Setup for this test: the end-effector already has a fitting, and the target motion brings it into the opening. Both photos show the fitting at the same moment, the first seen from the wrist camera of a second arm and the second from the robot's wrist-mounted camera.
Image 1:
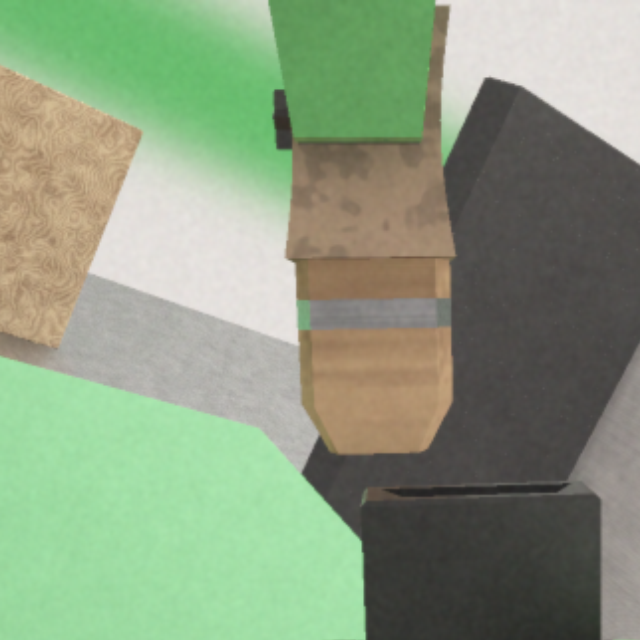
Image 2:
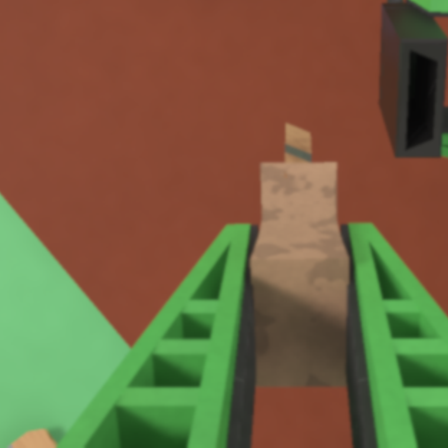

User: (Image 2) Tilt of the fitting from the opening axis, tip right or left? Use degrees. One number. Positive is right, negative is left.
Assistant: 0.0
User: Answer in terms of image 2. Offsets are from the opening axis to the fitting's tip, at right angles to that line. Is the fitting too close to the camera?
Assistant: No.
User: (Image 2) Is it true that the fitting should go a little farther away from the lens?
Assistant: No
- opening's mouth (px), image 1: (478, 490)
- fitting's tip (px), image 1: (378, 451)
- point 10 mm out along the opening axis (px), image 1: (476, 365)
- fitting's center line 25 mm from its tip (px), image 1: (369, 185)
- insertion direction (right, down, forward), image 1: [0.02, 0.99, 0.16]
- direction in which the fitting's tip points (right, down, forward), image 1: [0.02, 0.99, 0.16]
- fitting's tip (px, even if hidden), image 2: (298, 156)
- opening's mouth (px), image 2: (421, 101)
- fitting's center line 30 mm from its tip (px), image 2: (299, 270)
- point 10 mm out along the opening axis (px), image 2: (433, 127)
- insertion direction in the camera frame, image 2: [0.03, -0.35, 0.94]
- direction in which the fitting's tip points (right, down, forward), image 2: [0.03, -0.35, 0.94]
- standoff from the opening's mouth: 0.9 mm
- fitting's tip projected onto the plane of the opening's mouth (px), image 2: (298, 154)
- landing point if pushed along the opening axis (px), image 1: (379, 460)
